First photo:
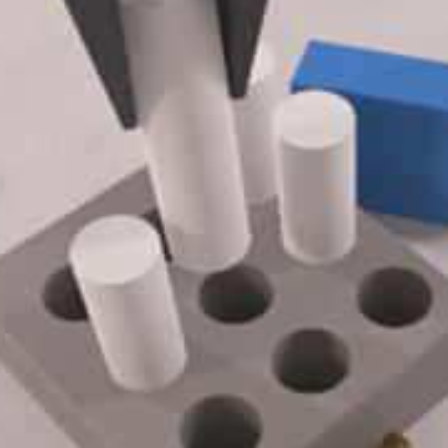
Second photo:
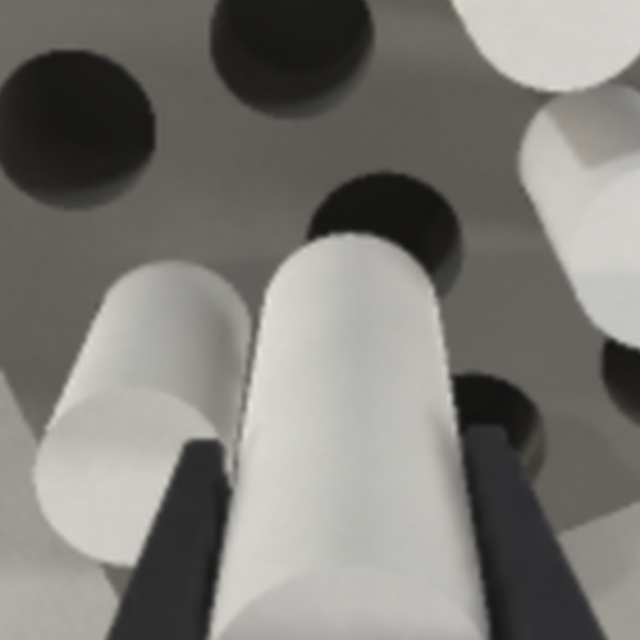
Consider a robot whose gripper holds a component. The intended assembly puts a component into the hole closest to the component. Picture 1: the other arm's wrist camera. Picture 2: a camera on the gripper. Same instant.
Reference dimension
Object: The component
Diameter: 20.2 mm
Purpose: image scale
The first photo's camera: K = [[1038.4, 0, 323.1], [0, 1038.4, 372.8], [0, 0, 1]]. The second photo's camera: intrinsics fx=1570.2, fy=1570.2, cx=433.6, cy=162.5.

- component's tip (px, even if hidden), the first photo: x=209, y=243
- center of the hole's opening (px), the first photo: x=236, y=293
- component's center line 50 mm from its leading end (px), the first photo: x=179, y=88
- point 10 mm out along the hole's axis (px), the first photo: x=232, y=270
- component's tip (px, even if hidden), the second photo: x=350, y=315
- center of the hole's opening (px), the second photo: x=384, y=249
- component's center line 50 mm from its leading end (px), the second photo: x=350, y=511
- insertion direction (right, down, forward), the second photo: [-0.06, -0.23, 0.97]
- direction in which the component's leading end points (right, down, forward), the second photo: [-0.05, -0.24, 0.97]
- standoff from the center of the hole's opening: 23.6 mm
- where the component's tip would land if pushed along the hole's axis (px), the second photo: x=348, y=255
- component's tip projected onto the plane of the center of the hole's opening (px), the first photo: x=220, y=301

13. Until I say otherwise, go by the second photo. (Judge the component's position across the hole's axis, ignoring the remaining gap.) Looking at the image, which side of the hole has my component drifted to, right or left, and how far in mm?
Left, 4.8 mm

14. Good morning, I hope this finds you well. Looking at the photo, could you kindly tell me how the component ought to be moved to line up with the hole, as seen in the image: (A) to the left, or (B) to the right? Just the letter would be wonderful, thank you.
B

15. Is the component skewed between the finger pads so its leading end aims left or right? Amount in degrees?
right, 1.2°
